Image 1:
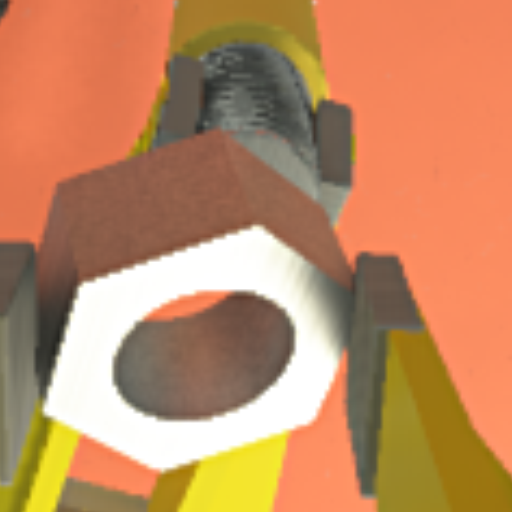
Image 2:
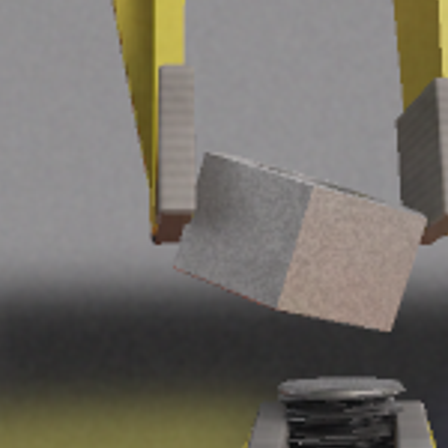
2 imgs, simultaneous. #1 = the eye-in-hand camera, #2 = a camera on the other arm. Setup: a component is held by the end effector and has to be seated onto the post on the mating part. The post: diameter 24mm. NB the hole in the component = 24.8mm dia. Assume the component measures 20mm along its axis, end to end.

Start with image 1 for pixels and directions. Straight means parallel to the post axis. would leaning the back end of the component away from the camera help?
no
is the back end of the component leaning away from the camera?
yes
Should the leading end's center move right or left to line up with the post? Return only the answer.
right
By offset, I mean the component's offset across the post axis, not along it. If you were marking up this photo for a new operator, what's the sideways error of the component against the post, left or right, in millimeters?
Left, 10.2 mm
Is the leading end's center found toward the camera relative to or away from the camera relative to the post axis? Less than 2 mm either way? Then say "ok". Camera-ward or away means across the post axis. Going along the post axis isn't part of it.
ok
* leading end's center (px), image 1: [172, 255]
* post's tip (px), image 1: [245, 202]
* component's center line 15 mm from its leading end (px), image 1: [196, 329]
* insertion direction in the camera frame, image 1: [0.02, -0.51, 0.86]
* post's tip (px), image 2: [340, 382]
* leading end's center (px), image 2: [285, 290]
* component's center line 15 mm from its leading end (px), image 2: [309, 211]
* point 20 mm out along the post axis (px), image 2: [339, 273]
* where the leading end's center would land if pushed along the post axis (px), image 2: [286, 384]
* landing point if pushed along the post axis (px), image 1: [177, 202]
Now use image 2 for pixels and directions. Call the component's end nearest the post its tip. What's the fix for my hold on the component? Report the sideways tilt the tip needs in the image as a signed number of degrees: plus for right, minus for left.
17°
